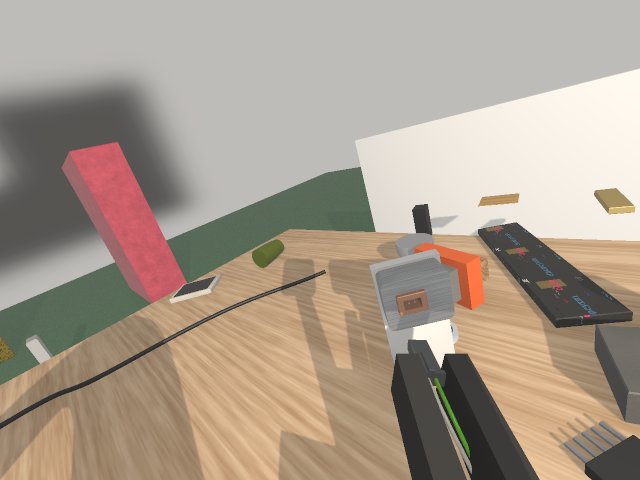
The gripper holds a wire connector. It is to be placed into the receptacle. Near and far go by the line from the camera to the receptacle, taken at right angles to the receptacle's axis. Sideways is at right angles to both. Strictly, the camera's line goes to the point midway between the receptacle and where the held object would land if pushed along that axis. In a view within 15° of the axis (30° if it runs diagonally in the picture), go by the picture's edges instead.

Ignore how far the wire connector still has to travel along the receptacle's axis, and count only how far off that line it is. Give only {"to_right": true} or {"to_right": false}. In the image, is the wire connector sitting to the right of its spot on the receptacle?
{"to_right": false}

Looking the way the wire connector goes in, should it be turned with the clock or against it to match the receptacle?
Against it

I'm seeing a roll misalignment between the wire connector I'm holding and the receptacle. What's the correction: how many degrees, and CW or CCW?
16° CCW

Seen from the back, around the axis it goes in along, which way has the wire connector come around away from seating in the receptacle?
Clockwise

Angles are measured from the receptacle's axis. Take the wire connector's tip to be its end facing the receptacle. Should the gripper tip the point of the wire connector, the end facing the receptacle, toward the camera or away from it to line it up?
Toward the camera

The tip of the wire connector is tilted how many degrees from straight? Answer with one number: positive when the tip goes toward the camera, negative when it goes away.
-8°

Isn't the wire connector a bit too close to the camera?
No
